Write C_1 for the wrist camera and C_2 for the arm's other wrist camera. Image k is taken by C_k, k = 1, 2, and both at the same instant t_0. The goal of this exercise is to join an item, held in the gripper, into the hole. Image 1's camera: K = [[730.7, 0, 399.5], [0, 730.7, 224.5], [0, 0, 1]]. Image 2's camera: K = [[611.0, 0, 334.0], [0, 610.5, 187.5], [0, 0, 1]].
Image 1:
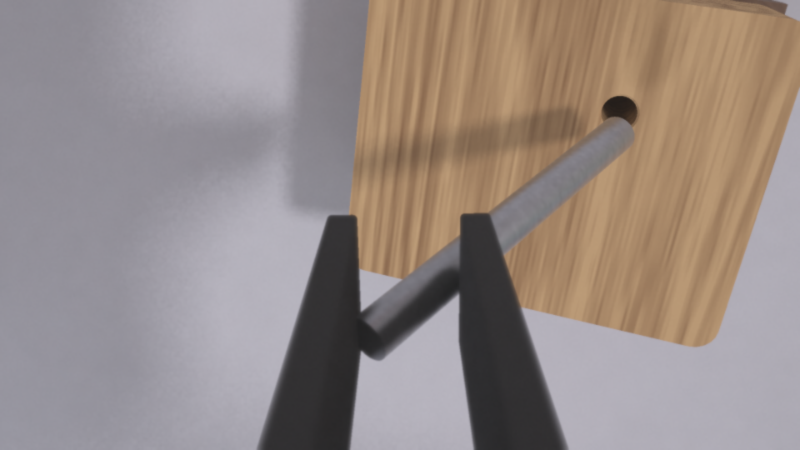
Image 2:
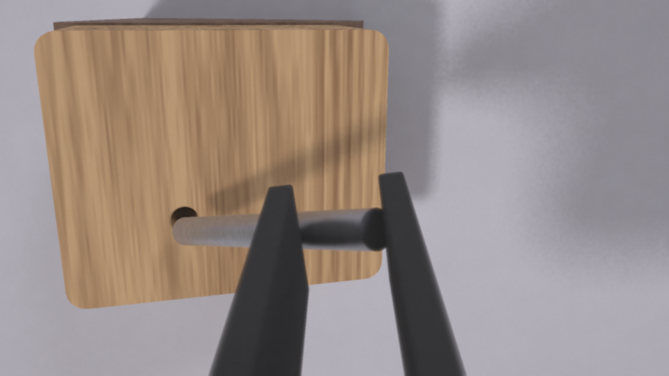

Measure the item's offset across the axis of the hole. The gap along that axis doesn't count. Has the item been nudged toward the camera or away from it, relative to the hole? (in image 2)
Toward it
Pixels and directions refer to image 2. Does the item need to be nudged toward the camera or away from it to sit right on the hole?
Away from it
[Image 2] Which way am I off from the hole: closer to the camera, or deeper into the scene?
Closer to the camera.
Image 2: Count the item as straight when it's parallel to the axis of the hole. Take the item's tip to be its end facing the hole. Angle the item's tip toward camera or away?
toward
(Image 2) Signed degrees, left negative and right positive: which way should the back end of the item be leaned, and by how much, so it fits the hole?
-25°
